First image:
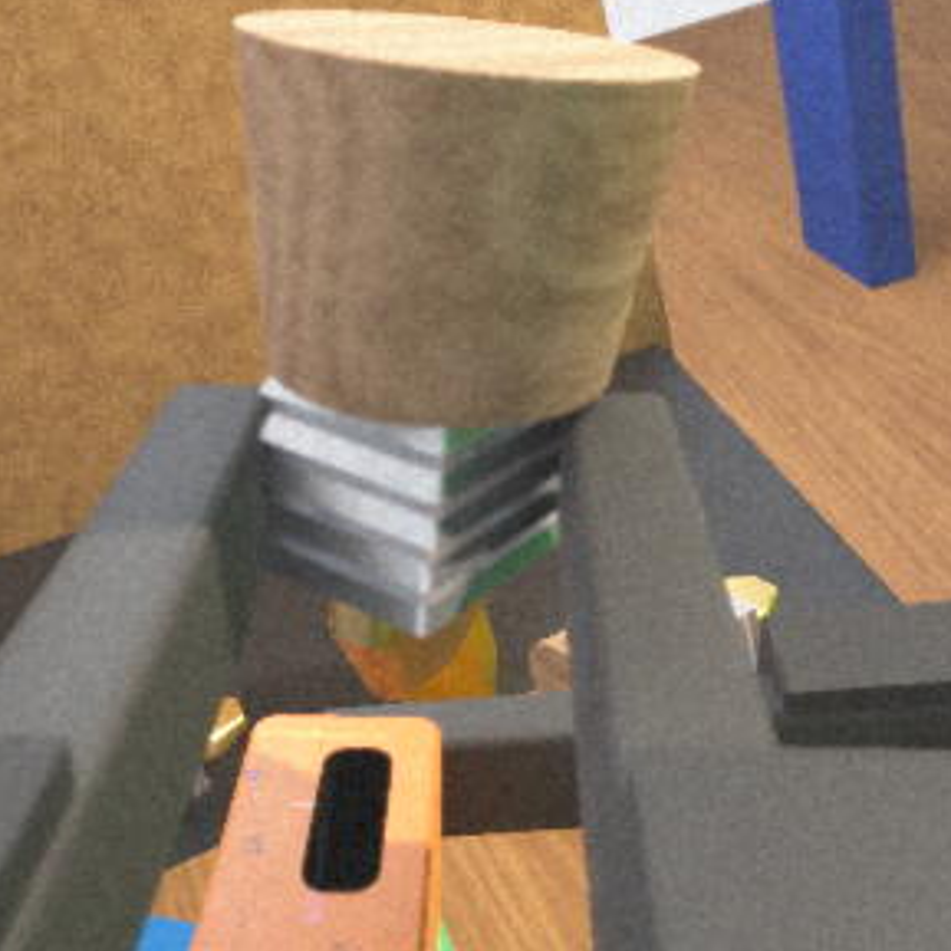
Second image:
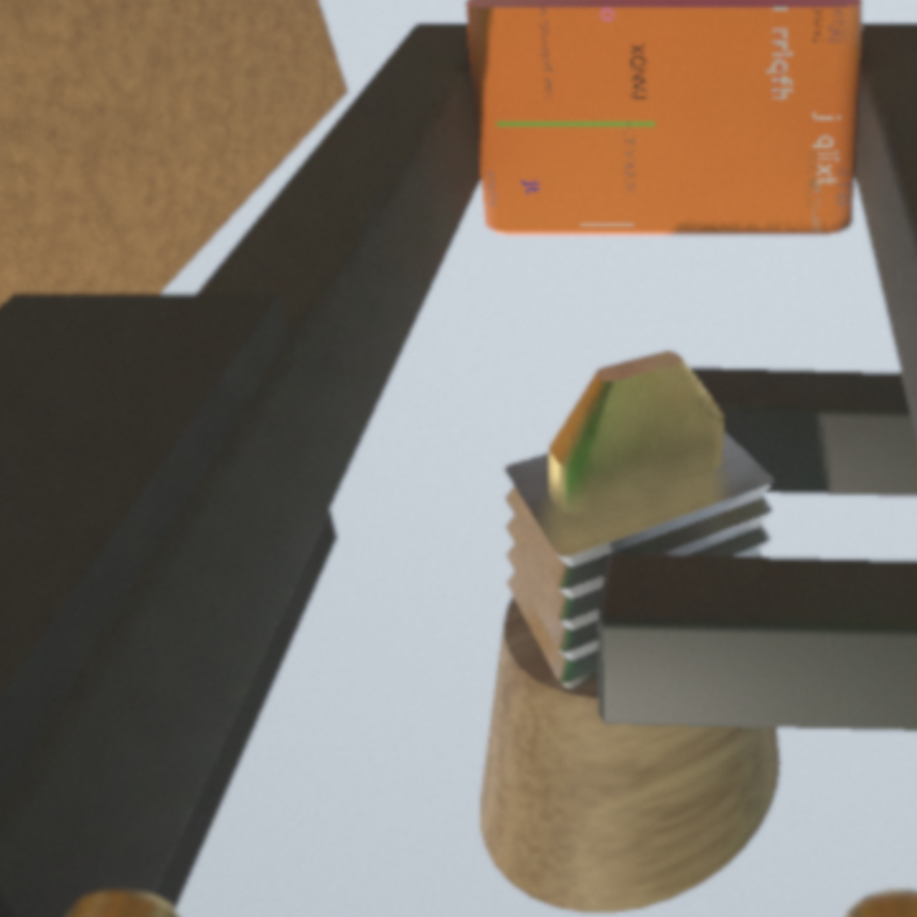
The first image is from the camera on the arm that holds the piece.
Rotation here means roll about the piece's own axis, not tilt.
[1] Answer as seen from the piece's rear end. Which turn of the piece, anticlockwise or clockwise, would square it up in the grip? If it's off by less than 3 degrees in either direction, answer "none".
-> Anticlockwise

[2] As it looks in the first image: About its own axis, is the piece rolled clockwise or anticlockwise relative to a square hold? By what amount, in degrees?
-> Clockwise, 31 degrees

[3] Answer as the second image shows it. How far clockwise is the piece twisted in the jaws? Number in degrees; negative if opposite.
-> -31

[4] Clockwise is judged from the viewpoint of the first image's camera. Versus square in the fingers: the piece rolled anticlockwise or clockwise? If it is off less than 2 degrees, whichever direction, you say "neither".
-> Clockwise
